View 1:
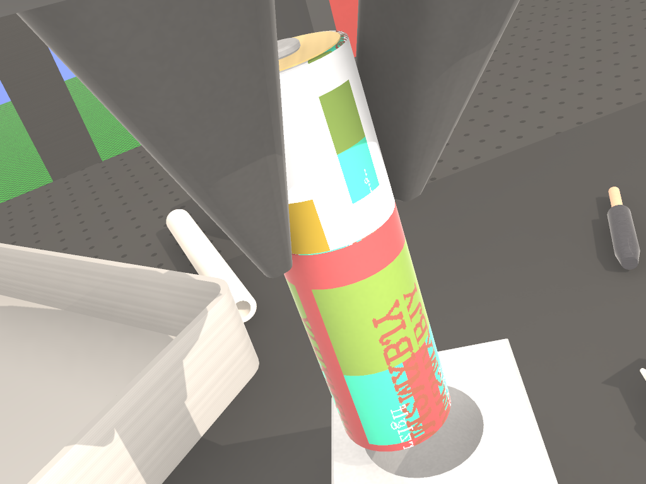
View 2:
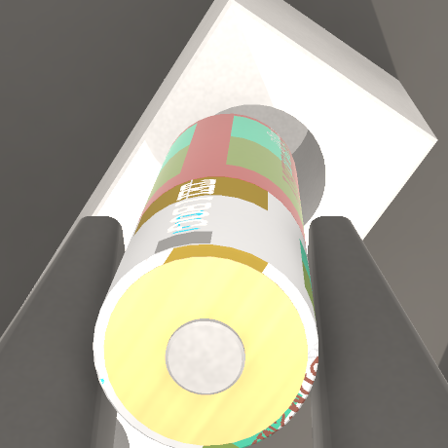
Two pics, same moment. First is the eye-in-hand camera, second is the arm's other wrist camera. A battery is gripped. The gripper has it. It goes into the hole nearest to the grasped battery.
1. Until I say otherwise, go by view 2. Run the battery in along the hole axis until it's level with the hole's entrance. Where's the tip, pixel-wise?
(230, 168)
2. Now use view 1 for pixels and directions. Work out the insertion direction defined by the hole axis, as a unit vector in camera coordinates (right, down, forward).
[0.25, 0.83, 0.50]
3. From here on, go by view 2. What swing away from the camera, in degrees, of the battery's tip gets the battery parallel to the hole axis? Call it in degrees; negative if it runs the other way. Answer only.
-3
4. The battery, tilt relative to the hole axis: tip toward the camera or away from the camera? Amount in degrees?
away, 3 degrees
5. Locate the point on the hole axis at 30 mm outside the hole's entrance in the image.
(252, 239)
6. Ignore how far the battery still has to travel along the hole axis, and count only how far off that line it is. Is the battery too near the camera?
Yes
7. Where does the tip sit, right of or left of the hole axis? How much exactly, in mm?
left, 3.6 mm
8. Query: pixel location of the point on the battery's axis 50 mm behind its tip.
(215, 284)
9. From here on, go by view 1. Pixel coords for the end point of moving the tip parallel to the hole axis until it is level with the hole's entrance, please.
(403, 433)
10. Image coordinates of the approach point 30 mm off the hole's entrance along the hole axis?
(390, 308)
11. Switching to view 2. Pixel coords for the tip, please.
(229, 180)
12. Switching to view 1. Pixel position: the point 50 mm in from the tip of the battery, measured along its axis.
(318, 178)
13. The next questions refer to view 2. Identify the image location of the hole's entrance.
(252, 177)
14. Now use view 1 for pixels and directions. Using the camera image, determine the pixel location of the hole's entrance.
(421, 427)
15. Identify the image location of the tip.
(396, 410)
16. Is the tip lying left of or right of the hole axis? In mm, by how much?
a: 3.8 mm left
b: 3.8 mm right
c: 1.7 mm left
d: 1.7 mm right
a
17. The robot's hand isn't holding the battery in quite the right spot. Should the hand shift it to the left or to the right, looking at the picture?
It should shift it to the right.
